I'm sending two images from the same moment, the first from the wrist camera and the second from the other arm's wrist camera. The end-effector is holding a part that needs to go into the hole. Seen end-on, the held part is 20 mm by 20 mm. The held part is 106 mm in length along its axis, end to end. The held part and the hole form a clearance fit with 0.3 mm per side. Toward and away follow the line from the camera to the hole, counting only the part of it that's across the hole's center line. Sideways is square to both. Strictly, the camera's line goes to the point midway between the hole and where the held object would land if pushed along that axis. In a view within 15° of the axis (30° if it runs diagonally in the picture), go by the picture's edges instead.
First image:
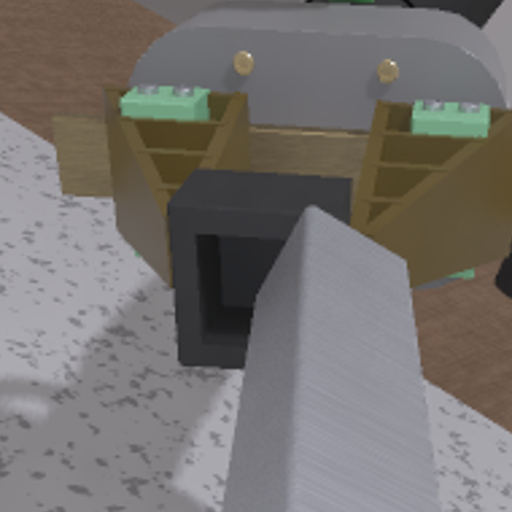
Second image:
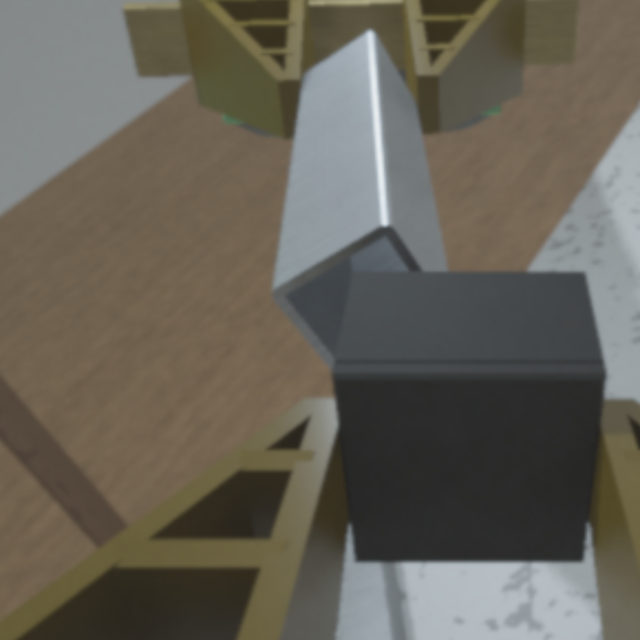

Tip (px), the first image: (330, 283)
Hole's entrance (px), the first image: (254, 294)
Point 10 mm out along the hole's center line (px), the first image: (244, 315)
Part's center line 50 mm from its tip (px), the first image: (328, 421)
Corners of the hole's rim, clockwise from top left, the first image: (195, 233), (311, 241), (310, 351), (201, 344)
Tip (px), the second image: (367, 311)
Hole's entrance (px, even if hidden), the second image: (469, 366)
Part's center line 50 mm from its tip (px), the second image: (363, 180)
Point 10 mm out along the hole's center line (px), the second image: (469, 329)
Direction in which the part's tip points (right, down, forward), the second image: [0.11, 0.62, -0.77]
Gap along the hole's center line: 6.2 mm
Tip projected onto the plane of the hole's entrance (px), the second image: (363, 334)
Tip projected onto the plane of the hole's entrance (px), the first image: (334, 270)
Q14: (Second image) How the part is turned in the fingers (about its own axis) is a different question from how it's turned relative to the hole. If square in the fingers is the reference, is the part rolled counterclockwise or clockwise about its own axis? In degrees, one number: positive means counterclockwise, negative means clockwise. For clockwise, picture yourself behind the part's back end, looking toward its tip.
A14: -29
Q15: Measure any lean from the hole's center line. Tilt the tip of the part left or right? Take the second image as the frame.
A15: Left
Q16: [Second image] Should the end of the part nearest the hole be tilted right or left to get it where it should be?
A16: left
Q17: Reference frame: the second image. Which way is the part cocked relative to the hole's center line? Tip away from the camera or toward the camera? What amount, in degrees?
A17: Toward, 2°
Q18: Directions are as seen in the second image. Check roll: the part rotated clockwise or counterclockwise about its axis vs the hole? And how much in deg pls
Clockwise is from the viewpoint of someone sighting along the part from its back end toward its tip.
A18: Clockwise, 29°
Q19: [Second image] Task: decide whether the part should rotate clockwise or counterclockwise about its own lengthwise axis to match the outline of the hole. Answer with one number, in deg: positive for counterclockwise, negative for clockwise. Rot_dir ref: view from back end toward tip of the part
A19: 29
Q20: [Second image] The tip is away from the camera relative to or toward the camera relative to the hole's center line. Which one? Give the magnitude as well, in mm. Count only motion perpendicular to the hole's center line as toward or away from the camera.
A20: Toward, 3.7 mm
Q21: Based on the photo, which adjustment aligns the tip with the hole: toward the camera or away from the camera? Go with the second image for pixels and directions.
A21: Away
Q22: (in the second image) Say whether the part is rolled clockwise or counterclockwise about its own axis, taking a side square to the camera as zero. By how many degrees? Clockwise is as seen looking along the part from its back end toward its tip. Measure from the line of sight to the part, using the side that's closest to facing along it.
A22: Clockwise, 32°
